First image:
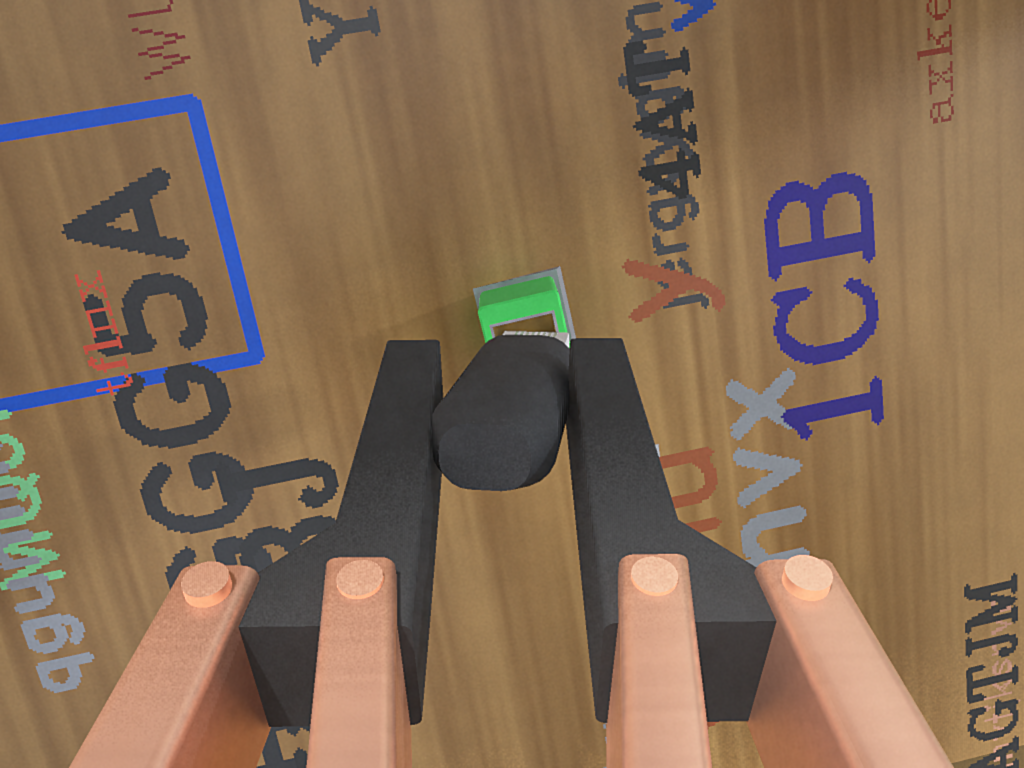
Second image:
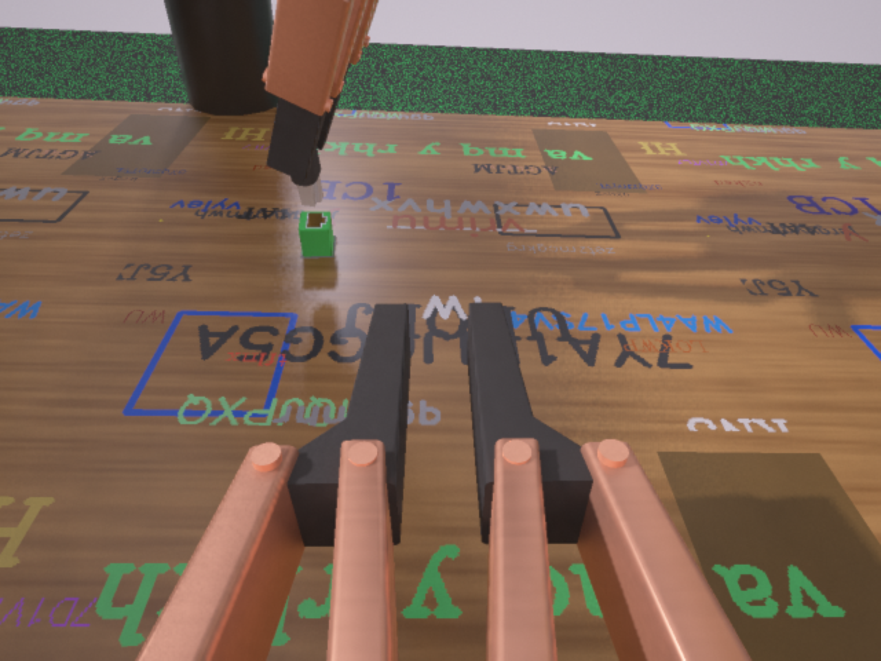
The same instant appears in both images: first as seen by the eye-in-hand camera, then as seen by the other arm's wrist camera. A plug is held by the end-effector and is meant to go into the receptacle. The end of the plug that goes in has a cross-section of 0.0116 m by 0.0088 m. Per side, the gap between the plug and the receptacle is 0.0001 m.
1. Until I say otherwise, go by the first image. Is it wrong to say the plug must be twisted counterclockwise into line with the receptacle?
No
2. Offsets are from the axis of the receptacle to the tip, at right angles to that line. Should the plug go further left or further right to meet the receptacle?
left
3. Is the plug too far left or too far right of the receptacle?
right
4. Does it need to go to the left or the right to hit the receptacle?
left
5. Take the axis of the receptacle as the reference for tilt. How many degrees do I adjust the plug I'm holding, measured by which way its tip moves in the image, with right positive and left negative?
-9°
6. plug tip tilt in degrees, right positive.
9
